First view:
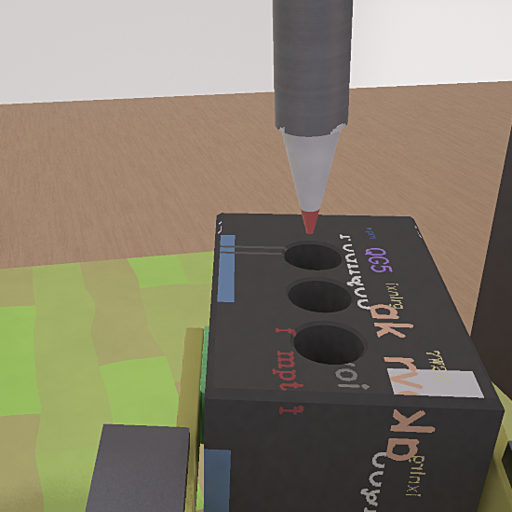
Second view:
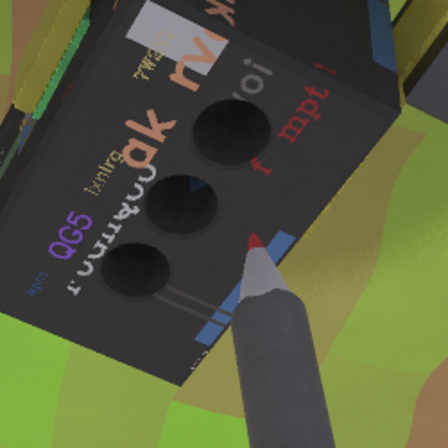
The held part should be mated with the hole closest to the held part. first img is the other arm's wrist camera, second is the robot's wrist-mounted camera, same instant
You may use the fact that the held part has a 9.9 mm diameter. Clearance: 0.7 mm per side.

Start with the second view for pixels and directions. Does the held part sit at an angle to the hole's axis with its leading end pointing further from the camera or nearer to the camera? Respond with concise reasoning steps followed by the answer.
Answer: If it were straight, the held part would be seen about 39° from end-on
It's seen about 37° from end-on
Its back end leans 39 - 37 = 2° nearer to the camera, so its leading end points further from the camera
So: Further
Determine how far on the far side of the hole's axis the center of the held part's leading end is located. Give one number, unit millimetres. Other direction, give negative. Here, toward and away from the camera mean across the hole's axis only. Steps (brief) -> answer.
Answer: The second view: leading end at x=253, y=236, hole at x=231, y=135
The first view: leading end at x=309, y=232, hole at x=328, y=341
Let g be the gap along the axis, d the offset away from the second view's camera, and s the offset to the right in the second view
s ≈ 3.2 mm
In the second view it looks 13.6 mm out along the axis: 0.57 g + 0.82 d - 0.01 s = 13.6
In the first view it looks 16.0 mm out along the axis: 0.82 g + 0.43 d - 0.37 s = 16.0
Solving: g = 19.3 mm, d = 3.2 mm
So: +3.2
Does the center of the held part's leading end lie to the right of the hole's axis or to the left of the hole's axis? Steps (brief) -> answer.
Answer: Leading end at x=253, y=236, hole at x=231, y=135
Gap along the axis ≈ 19.1 mm
Pushed straight in, it lands at x=253, y=153
Its miss has a component of 22.2 px to the right
Scale that way ≈ 6.9 px/mm
Offset = 22.2 / 6.9 = 3.2 mm
So: Right
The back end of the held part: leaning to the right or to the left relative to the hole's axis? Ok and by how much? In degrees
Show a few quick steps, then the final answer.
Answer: Leading end at x=253, y=236
30 mm back along its center line: x=280, y=382
If it were straight, that would be at x=253, y=389
The difference has a component of 26.7 px to the right
At about 8.11 px/mm, that's 26.7 / 8.11 = 3.3 mm
Its back end leans asin(3.3 / 30) = 6° that way, so its leading end points to the left
So: 6 degrees right
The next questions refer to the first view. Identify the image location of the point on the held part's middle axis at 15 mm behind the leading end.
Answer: x=310, y=140
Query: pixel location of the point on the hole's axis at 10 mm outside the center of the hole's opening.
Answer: x=334, y=288
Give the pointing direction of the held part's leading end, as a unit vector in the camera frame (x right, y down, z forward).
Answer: [0.10, 0.81, 0.57]
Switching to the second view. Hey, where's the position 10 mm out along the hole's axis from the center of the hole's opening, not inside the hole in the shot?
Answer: x=230, y=177
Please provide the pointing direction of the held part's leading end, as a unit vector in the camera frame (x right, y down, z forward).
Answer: [-0.01, -0.75, 0.66]
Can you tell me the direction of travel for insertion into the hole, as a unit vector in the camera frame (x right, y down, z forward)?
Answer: [0.10, -0.78, 0.62]
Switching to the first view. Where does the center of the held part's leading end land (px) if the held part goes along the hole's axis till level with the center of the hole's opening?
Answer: x=300, y=336
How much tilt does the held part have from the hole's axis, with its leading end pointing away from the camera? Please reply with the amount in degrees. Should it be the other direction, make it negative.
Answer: +6
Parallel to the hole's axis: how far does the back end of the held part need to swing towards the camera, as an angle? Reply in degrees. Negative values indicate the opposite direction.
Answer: -6
